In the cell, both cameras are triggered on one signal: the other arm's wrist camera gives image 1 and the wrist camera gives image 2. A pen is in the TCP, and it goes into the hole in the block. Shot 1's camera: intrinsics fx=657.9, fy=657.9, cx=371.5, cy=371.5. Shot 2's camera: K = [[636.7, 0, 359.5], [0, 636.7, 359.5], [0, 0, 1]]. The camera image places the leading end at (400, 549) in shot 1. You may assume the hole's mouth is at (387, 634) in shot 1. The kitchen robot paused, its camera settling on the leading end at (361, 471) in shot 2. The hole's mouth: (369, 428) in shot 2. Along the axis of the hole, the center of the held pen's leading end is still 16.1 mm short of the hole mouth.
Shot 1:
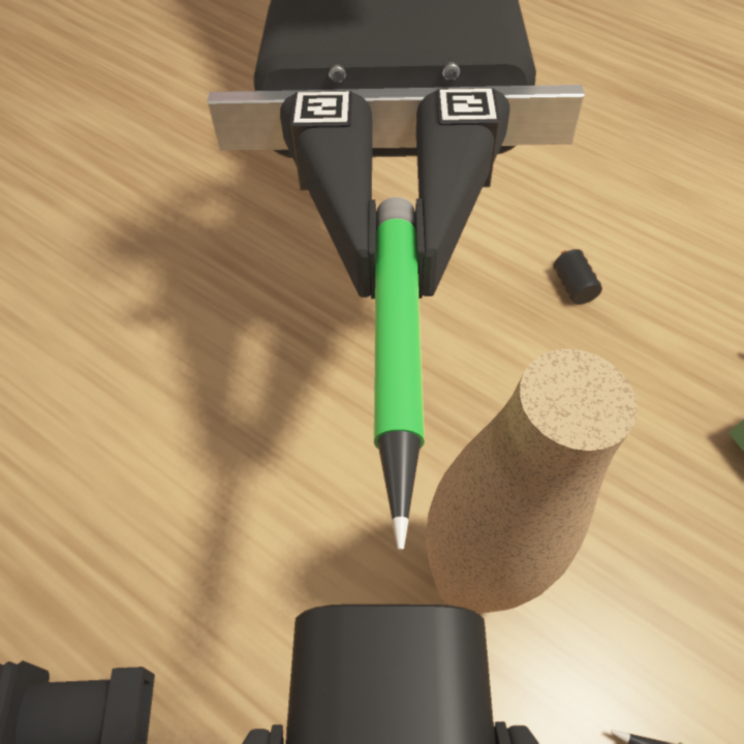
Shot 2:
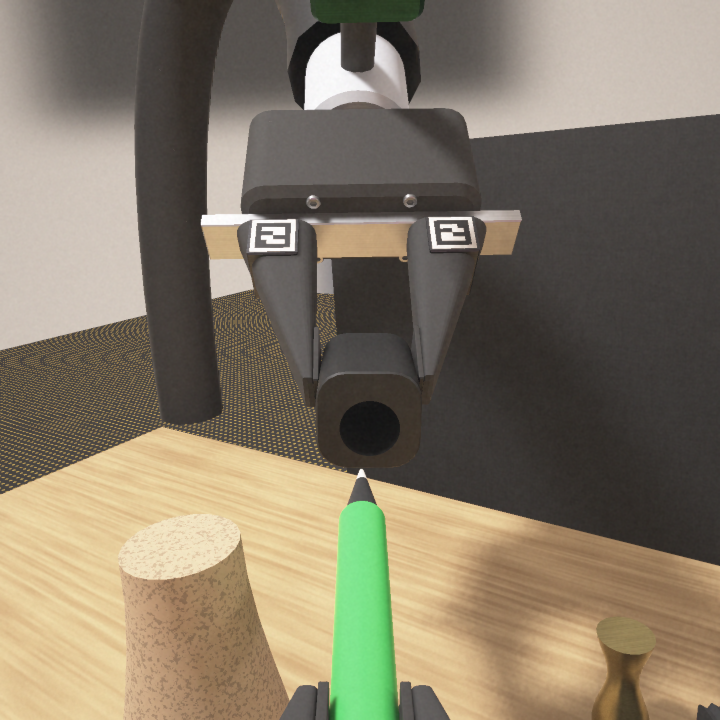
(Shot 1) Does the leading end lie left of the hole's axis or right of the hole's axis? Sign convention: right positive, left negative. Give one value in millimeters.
2
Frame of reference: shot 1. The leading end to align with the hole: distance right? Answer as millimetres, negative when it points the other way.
-2
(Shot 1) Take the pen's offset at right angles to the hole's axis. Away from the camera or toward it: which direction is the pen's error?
Away from the camera.
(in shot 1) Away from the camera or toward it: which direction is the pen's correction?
Toward the camera.
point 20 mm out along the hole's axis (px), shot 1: (387, 520)
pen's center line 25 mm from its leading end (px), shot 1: (398, 432)
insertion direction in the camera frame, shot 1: [-0.01, 0.81, -0.59]
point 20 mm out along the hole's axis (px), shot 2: (371, 463)
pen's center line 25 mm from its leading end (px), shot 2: (362, 527)
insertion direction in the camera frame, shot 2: [0.00, -0.33, 0.94]
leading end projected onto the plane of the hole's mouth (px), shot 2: (361, 442)
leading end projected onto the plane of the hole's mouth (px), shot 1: (401, 640)
